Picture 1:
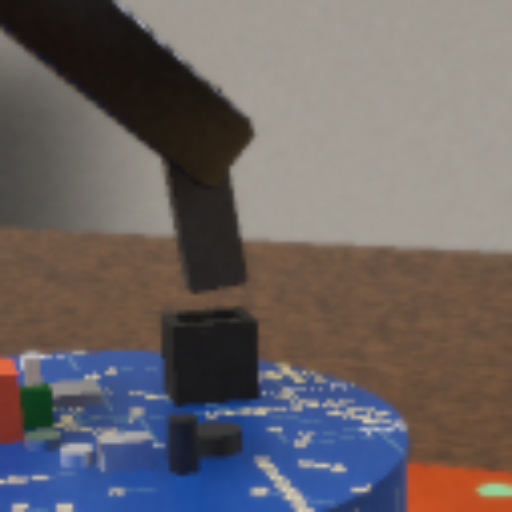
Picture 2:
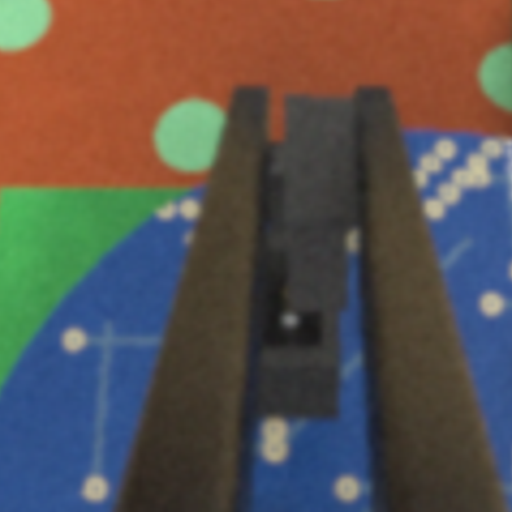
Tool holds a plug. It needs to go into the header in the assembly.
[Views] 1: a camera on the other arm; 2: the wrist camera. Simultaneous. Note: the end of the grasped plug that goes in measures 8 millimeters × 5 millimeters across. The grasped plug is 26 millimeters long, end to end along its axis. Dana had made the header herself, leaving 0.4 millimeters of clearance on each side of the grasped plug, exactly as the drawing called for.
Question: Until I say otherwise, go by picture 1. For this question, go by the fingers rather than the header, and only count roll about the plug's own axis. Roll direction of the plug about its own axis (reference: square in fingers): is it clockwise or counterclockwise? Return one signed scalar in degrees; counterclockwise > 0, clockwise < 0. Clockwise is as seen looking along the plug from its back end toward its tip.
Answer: 0

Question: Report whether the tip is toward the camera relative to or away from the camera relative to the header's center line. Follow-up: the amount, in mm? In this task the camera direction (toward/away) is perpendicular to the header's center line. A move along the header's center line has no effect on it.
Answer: toward, 2.3 mm

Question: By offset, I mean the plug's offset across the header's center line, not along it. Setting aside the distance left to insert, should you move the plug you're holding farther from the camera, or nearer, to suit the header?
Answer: Farther

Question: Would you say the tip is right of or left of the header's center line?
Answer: right

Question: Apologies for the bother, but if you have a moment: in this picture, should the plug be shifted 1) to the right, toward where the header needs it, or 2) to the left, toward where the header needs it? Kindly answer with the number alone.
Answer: 2

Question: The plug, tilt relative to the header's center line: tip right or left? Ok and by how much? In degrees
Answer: right, 8°

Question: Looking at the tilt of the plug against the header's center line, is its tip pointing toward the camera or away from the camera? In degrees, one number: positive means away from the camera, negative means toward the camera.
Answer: +2
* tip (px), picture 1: (216,285)
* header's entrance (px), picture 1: (208,316)
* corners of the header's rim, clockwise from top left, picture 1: (173,314), (233,309), (243,318), (181,323)
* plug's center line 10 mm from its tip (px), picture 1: (204,213)
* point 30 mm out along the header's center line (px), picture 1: (200,94)
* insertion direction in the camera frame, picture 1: [0.01, 0.94, 0.35]
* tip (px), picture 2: (318,263)
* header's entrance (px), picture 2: (289,298)
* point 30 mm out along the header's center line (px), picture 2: (286,124)
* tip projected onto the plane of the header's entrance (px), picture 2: (318,288)
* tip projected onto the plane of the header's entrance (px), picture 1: (217,319)

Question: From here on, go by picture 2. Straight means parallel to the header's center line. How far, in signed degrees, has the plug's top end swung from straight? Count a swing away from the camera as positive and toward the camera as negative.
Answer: -8°
